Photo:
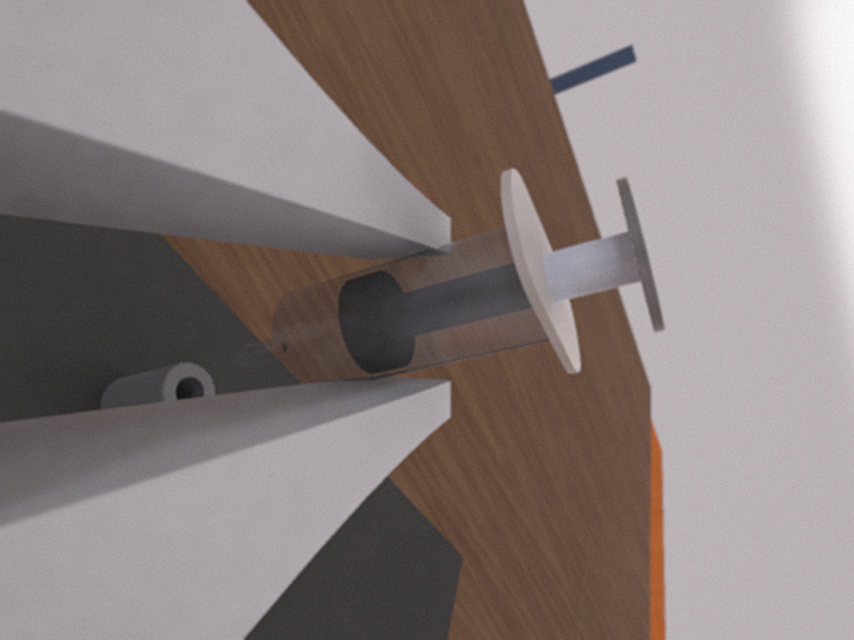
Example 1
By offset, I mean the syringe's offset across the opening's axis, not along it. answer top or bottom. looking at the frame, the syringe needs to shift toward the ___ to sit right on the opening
bottom
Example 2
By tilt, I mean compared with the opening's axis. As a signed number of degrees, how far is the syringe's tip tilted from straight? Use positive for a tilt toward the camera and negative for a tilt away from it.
+8.1°
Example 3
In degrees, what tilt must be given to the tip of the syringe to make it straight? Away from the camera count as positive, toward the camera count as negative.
+8.1°
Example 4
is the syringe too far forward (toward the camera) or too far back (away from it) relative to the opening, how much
too far forward, 4.2 mm
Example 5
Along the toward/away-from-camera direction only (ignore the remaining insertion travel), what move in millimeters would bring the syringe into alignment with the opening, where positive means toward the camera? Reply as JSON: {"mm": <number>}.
{"mm": -4.2}
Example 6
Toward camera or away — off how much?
4.2 mm toward the camera.
